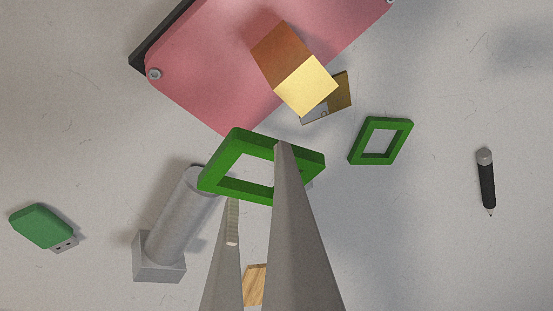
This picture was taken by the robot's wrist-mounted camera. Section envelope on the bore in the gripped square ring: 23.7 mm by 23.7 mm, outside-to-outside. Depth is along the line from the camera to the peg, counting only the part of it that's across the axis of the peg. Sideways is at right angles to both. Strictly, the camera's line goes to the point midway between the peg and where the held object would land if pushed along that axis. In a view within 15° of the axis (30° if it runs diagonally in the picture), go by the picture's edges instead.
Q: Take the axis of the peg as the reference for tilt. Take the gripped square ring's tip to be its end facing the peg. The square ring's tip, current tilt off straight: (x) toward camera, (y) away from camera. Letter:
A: x

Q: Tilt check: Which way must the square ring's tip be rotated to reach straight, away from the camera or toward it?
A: The tip must be rotated 7° away from the camera.

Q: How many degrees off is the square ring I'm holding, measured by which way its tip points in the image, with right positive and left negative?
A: 20°

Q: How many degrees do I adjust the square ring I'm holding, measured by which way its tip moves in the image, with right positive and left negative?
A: -20°

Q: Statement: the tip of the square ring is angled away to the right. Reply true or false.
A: true

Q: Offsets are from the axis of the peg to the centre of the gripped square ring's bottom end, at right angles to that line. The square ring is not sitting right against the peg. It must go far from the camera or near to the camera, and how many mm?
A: Near to the camera, by 7 mm.

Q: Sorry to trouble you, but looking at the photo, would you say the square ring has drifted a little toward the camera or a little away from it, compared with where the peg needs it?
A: away

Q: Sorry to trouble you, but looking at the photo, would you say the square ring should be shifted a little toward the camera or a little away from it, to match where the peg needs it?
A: toward

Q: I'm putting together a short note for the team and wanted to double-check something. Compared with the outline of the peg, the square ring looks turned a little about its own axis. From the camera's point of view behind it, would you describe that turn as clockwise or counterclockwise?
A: Counterclockwise

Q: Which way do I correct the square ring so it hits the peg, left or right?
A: right
